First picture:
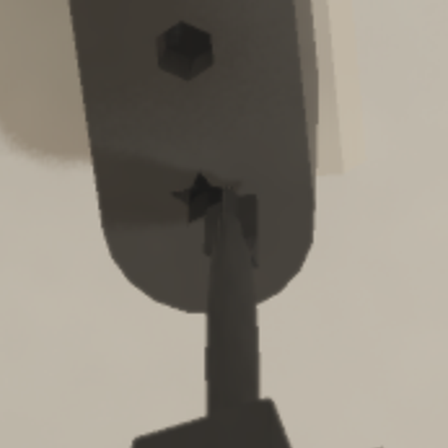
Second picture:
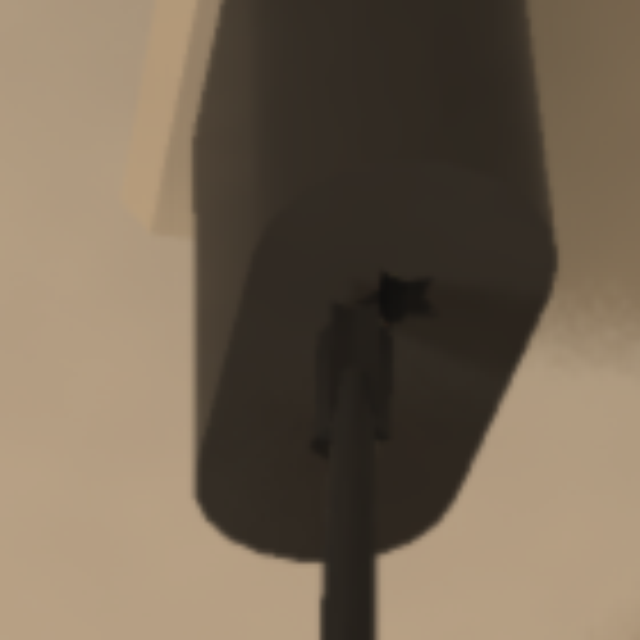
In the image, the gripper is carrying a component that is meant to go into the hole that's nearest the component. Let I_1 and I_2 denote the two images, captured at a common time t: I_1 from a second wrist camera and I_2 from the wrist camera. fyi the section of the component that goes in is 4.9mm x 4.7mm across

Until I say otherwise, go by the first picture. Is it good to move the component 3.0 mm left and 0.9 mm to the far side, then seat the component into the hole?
Not yet. Tilt the component's back end 3.4° left, pivoting on its leading end. Twist it 12.8° clockwise, as seen from its back end. Then make that move, and slide it straight in.
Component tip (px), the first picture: (234, 208)
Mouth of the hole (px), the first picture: (202, 200)
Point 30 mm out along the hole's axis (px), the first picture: (170, 370)
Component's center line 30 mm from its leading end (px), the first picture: (232, 384)
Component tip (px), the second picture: (354, 324)
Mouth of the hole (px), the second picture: (398, 300)
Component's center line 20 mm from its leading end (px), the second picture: (349, 571)
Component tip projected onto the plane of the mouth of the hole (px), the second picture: (353, 295)
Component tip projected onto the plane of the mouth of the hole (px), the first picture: (235, 196)

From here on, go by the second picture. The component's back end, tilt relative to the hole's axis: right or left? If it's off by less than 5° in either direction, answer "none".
none
